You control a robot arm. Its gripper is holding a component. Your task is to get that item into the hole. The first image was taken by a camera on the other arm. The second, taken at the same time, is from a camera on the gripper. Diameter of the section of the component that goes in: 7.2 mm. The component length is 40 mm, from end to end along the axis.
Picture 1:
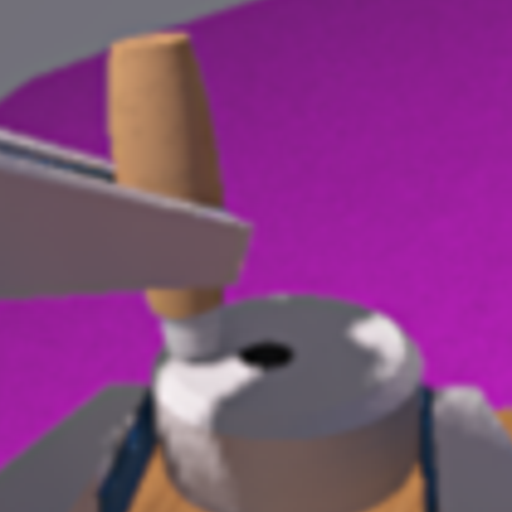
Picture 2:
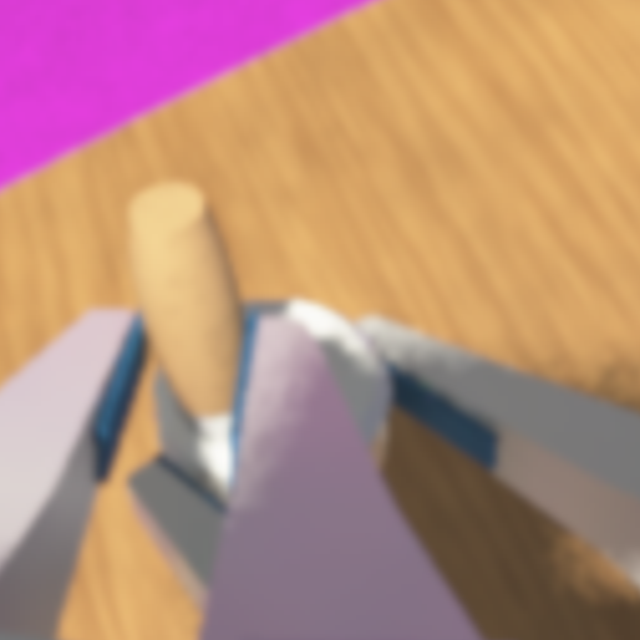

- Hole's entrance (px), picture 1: [266, 355]
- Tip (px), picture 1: [195, 347]
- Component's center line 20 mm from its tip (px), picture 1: [172, 200]
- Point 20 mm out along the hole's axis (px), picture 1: [259, 214]
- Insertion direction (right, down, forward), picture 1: [-0.01, 0.88, 0.48]
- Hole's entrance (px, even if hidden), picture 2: [267, 391]
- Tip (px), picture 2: [221, 419]
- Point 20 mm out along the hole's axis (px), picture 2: [268, 297]
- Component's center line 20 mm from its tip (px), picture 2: [196, 324]
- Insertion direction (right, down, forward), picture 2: [-0.05, 0.71, 0.71]
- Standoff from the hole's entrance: 1.3 mm
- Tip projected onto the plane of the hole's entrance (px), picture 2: [221, 424]
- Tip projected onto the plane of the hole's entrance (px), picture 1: [196, 356]
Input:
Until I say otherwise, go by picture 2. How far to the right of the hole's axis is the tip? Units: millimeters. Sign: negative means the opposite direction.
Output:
-6.8
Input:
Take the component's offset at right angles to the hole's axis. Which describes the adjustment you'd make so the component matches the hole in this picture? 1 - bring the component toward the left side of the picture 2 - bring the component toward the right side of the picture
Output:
2
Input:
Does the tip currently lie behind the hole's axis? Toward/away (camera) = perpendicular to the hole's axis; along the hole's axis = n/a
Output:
No
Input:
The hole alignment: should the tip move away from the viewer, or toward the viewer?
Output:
Away
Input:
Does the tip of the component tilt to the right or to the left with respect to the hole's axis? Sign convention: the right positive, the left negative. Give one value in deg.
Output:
8.0
